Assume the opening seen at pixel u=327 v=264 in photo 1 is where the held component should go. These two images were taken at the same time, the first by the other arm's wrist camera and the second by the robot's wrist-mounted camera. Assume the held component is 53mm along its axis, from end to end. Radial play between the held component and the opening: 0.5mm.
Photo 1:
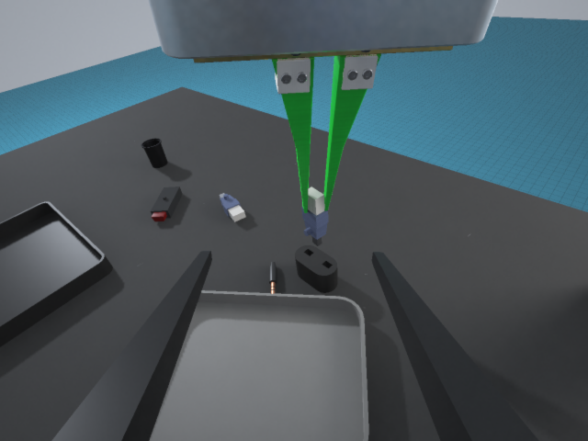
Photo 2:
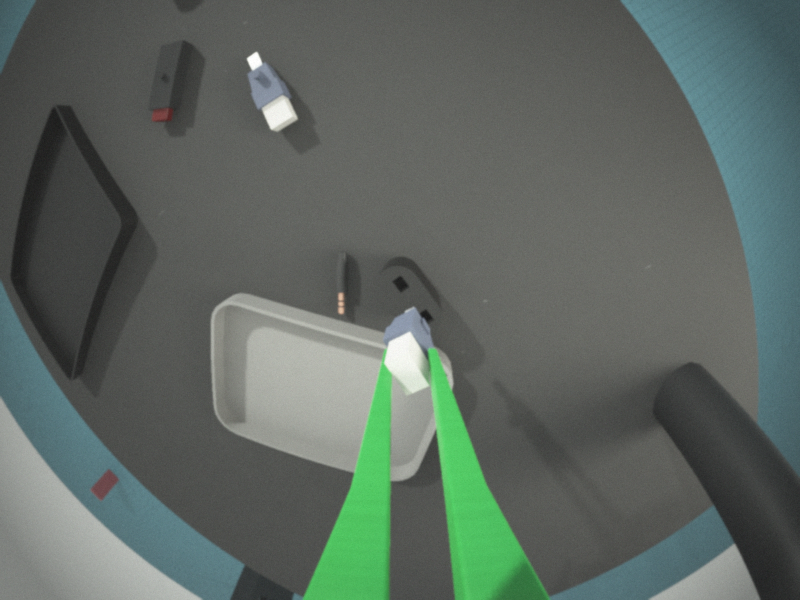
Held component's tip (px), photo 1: [317, 243]
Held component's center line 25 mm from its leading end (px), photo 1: [315, 221]
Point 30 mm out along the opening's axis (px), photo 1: [325, 239]
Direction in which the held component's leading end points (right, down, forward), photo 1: [0.10, 0.75, 0.65]
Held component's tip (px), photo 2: [413, 314]
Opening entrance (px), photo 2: [425, 317]
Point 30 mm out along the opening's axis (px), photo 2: [425, 342]
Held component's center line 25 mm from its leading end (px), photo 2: [411, 337]
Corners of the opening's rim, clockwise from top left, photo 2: [417, 314], [426, 308], [434, 320], [425, 325]
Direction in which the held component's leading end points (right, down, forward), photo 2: [0.07, -0.33, 0.94]
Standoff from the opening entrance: 19 mm
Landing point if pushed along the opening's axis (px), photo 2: [414, 301]
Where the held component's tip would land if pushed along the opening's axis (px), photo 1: [318, 258]
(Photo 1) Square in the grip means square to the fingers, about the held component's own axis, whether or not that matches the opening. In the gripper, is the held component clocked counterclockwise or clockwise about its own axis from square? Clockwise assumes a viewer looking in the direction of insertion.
Counterclockwise
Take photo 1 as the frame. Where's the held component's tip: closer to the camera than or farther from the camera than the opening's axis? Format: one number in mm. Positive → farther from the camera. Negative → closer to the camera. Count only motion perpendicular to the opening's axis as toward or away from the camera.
+8
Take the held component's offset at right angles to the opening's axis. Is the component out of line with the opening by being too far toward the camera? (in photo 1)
No
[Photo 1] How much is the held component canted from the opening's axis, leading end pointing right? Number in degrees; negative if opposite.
0
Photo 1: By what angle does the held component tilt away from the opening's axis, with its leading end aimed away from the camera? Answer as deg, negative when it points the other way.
0
